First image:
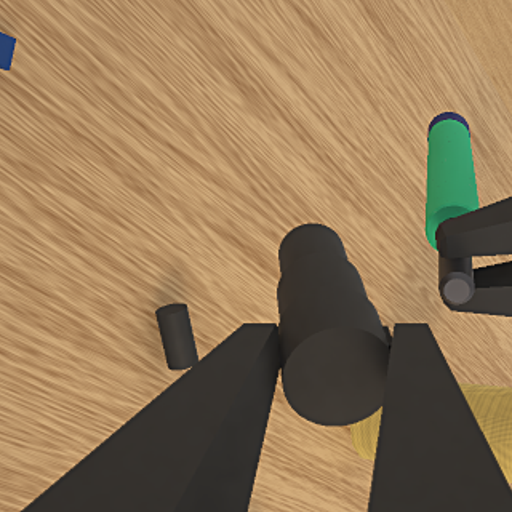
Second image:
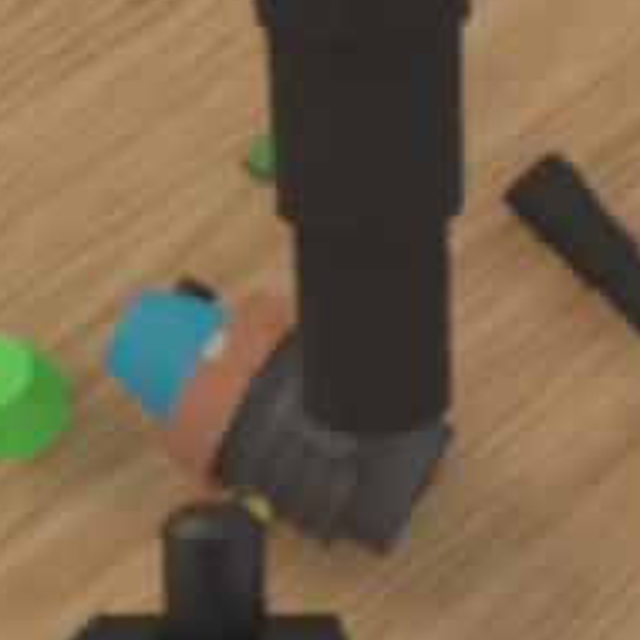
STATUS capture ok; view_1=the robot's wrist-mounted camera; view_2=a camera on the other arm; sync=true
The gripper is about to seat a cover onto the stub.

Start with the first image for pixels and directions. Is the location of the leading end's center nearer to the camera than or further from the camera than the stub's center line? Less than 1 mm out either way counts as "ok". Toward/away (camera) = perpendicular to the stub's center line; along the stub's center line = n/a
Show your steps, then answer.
The first image: leading end at (311, 253), stub at (456, 290)
The second image: leading end at (376, 404), stub at (212, 509)
Let g be the gap along the axis, d the offset away from the first image's camera, and s the offset to the right in the first image
s ≈ -31.6 mm
In the first image it looks -9.3 mm out along the axis: 0.43 g + 0.88 d + 0.18 s = -9.3
In the second image it looks 9.1 mm out along the axis: 0.96 g + 0.09 d - 0.25 s = 9.1
Solving: g = 1.7 mm, d = -4.9 mm
Answer: Nearer
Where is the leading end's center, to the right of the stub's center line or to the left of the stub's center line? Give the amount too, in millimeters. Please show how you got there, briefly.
Leading end at (311, 253), stub at (456, 290)
Gap along the axis ≈ 1.6 mm
Pushed straight on, it lands at (312, 250)
Its miss has a component of 148.4 px to the left
Scale that way ≈ 4.69 px/mm
Offset = 148.4 / 4.69 = 31.6 mm
Answer: 31.6 mm left
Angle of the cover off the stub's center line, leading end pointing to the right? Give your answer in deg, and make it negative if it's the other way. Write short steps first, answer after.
Leading end at (311, 253)
50 mm back along its center line: (339, 376)
If it were straight, that would be at (268, 378)
The difference has a component of 70.3 px to the right
At about 6.41 px/mm, that's 70.3 / 6.41 = 11.0 mm
Its rear end leans asin(11.0 / 50) = 13° that way, so its leading end points to the left
Answer: -13
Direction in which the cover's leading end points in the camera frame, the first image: [-0.20, -0.37, 0.91]
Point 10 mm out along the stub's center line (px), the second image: (209, 378)
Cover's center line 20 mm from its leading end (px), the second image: (369, 193)
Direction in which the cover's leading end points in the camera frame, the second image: [0.02, 0.91, 0.42]
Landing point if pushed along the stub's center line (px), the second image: (376, 421)
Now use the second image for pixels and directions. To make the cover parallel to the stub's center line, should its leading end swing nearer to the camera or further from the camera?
Nearer
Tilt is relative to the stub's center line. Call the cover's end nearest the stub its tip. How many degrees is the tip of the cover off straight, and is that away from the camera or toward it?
13°, away from the camera
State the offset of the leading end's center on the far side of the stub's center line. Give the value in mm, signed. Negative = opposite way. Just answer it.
29.0
